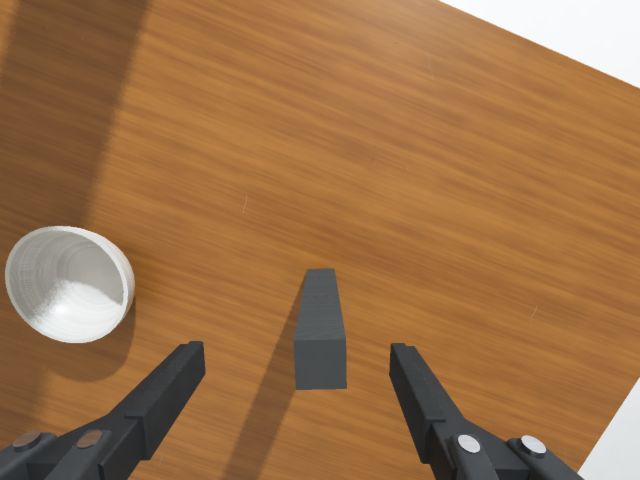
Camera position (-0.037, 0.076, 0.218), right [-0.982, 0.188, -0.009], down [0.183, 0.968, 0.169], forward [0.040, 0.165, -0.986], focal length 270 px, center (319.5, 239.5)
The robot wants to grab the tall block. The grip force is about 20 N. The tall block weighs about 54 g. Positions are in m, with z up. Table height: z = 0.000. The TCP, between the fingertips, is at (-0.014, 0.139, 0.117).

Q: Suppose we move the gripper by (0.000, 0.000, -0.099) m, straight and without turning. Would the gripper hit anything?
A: Yes.

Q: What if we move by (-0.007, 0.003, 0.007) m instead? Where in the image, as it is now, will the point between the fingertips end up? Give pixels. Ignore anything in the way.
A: (313, 373)

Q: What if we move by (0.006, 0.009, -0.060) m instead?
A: (299, 316)

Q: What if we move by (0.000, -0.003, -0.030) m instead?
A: (301, 318)

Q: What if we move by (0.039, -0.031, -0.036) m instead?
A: (219, 276)

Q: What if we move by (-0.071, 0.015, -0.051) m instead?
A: (425, 309)

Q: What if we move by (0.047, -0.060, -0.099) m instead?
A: (231, 216)

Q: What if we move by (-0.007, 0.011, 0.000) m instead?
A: (319, 380)
